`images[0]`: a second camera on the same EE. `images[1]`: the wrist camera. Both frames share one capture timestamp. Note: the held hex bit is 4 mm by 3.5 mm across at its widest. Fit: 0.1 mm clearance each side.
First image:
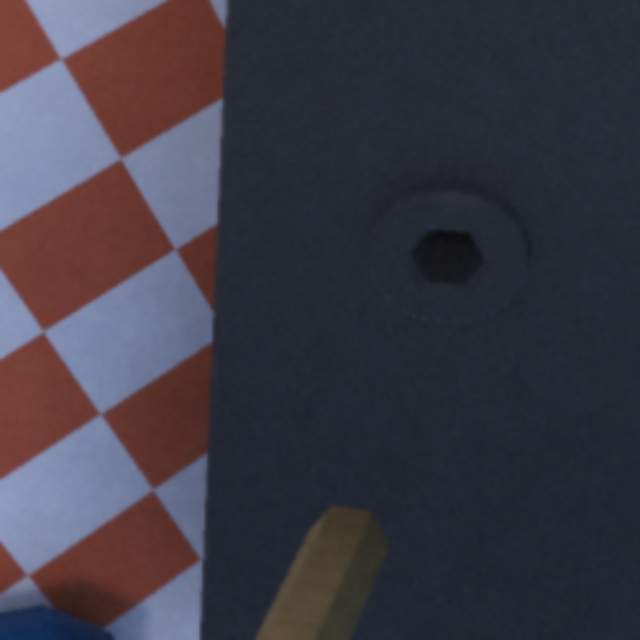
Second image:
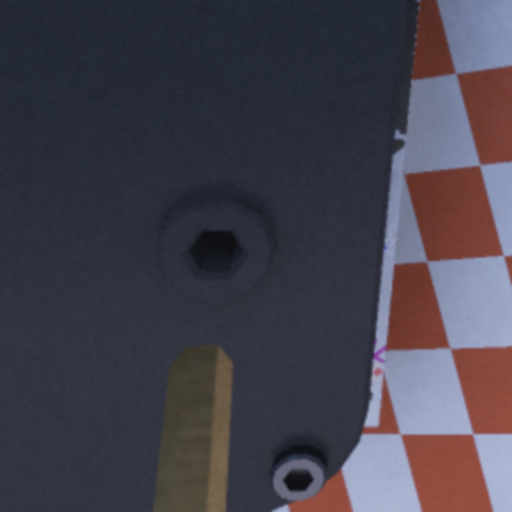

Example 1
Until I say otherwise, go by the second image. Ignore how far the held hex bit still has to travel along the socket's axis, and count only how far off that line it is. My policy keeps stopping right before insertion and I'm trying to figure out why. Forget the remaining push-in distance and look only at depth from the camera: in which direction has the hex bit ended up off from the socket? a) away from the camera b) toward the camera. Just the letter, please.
b

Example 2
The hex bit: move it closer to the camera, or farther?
Farther

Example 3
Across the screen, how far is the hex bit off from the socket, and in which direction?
1.1 mm to the right

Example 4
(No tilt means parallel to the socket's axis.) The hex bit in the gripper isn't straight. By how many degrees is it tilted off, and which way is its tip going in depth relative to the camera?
7°, tip toward the camera

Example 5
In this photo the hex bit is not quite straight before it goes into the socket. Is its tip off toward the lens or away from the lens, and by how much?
Toward the lens, 7°

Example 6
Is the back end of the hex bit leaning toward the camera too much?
No

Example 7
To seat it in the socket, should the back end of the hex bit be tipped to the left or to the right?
left
